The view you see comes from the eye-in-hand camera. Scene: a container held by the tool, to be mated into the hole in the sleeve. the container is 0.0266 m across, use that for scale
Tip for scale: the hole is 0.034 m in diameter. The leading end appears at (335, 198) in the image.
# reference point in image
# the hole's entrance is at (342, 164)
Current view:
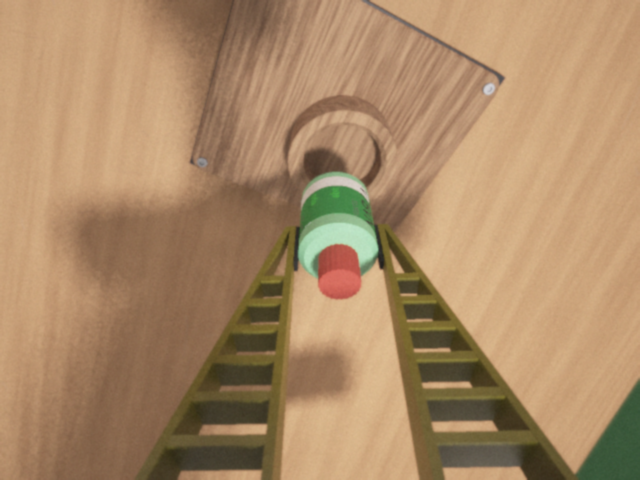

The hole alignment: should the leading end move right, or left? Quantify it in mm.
4.2 mm right
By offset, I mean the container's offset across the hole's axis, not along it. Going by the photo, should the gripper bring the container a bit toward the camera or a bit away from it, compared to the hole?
A bit toward the camera, 4.8 mm.
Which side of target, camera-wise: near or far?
Far.
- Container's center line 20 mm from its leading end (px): (336, 229)
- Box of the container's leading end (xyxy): [307, 174, 363, 221]
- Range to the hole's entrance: 16.9 cm
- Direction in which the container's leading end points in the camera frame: [0.00, -0.63, 0.77]
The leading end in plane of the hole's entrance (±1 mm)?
No
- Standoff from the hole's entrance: 18.9 mm
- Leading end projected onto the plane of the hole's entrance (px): (333, 175)
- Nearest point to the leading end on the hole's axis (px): (344, 187)
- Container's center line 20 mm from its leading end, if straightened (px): (336, 228)
